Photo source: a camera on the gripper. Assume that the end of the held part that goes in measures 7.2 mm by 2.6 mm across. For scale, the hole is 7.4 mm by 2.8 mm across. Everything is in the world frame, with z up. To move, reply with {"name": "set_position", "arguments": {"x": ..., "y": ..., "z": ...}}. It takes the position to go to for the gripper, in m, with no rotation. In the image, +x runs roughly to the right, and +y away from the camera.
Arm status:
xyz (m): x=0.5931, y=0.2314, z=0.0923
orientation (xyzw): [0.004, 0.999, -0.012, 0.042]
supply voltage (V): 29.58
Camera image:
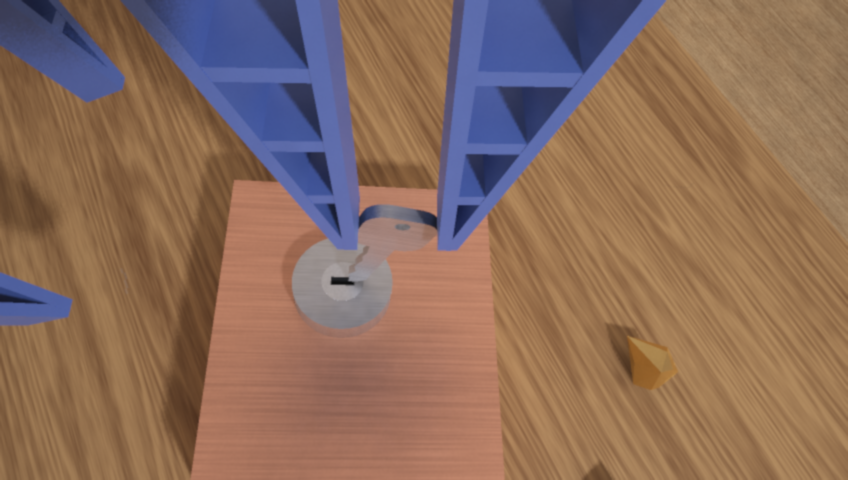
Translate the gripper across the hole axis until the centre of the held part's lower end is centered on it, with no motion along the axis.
{"name": "set_position", "arguments": {"x": 0.5902, "y": 0.2309, "z": 0.0923}}
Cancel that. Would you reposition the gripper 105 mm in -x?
{"name": "set_position", "arguments": {"x": 0.4881, "y": 0.2314, "z": 0.0923}}
